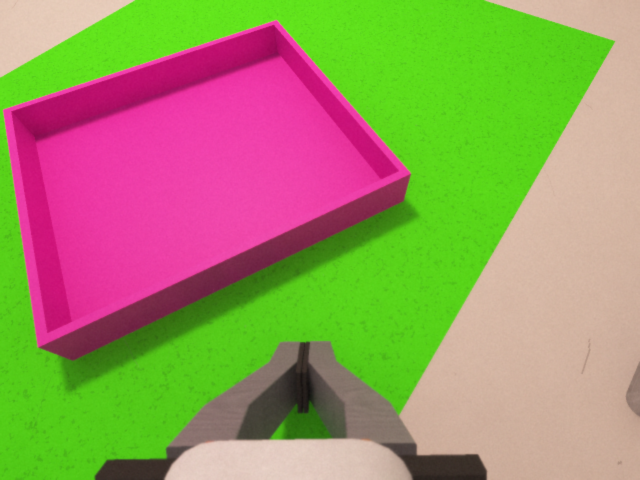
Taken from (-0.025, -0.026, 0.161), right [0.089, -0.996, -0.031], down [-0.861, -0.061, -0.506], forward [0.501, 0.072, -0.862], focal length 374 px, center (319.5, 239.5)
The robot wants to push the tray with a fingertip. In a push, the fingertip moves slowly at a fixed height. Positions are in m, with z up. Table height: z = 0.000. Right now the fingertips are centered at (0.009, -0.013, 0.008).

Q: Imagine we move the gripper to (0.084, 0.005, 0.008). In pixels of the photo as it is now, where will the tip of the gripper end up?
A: (287, 203)

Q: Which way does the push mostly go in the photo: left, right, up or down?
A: up

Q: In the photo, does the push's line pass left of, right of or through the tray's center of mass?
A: Right of it

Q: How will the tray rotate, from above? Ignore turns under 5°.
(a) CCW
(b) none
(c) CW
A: a
